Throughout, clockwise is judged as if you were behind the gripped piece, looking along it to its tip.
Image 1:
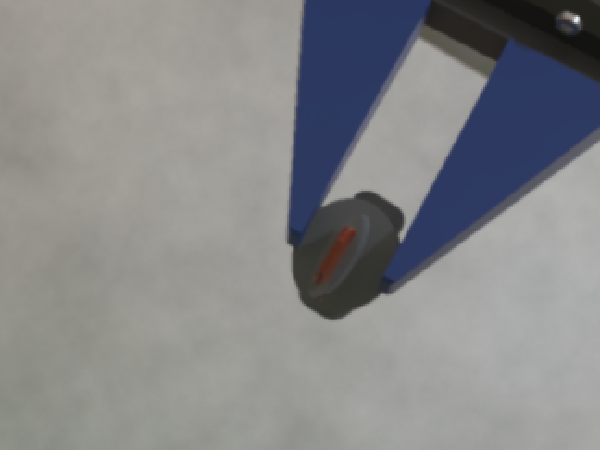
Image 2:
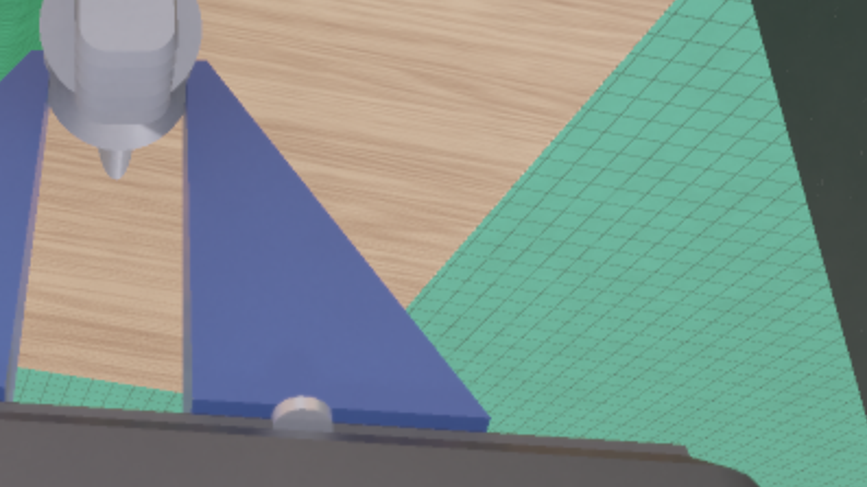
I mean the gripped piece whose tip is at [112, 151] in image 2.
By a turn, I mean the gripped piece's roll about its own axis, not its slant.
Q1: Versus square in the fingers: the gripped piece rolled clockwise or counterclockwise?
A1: Counterclockwise
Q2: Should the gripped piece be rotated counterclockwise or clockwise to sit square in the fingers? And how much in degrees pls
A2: 4° clockwise
